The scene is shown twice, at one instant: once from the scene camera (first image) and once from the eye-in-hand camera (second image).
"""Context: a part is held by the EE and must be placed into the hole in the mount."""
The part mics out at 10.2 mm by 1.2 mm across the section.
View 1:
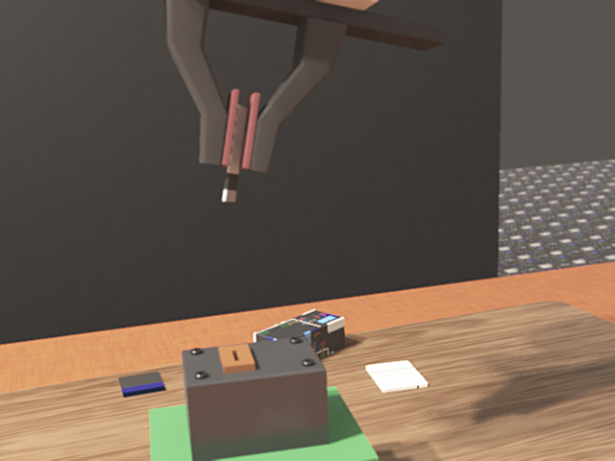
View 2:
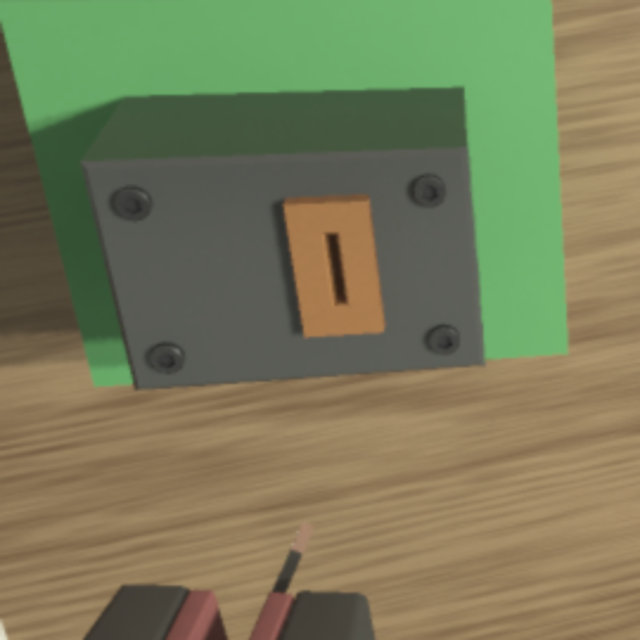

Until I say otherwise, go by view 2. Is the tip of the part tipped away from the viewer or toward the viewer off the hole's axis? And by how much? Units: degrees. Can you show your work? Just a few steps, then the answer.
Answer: If it were straight, the part would be seen about 37° from end-on
It's seen about 48° from end-on
Its tail end leans 48 - 37 = 11° away from the viewer, so its tip points toward the viewer
Answer: Toward, 11°
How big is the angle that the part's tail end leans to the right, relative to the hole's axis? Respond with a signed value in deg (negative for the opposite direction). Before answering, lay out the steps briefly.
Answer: Tip at (294, 555)
10 mm back along its center line: (263, 626)
If it were straight, that would be at (284, 616)
The difference has a component of 19.2 px to the left
At about 10.88 px/mm, that's 19.2 / 10.88 = 1.8 mm
Its tail end leans asin(1.8 / 10) = 10° that way, so its tip points to the right
Answer: -10
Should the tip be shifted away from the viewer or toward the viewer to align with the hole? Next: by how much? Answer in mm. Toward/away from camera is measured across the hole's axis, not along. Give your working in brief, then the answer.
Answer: View 2: tip at (294, 555), hole at (335, 270)
View 1: tip at (228, 201), hole at (236, 354)
Let g be the gap along the axis, d the offset away from view 2's camera, and s the offset to the right in view 2
s ≈ 0.5 mm
In view 2 it looks 29.9 mm out along the axis: 0.42 g + 0.91 d = 29.9
In view 1 it looks 53.6 mm out along the axis: 0.93 g + 0.36 d + 0.06 s = 53.6
Solving: g = 54.6 mm, d = 7.6 mm
Answer: Toward, 7.6 mm
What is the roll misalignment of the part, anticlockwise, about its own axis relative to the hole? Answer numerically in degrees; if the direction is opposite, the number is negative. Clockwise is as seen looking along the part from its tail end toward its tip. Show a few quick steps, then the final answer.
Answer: Across its tip, its midline runs from (288, 553) to (299, 557)
Matched to the hole, that would run from (288, 555) to (299, 555)
So it's rolled about 26° clockwise
Answer: -26
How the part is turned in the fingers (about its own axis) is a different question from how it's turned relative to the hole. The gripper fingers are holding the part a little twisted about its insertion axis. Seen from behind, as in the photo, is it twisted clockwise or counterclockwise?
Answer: Clockwise
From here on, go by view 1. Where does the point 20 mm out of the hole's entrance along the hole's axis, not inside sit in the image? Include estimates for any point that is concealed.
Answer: (232, 301)
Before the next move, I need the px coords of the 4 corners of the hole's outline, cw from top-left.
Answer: (232, 349), (236, 349), (240, 360), (235, 360)
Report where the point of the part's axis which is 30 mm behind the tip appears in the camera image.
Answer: (240, 116)
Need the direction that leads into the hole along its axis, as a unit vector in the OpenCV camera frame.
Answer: [0.04, 0.97, 0.22]
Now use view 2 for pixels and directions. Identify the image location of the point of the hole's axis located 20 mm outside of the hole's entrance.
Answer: (324, 337)
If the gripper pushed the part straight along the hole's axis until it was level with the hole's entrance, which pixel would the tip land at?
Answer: (331, 322)
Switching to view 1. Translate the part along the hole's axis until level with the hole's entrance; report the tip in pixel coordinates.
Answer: (237, 346)
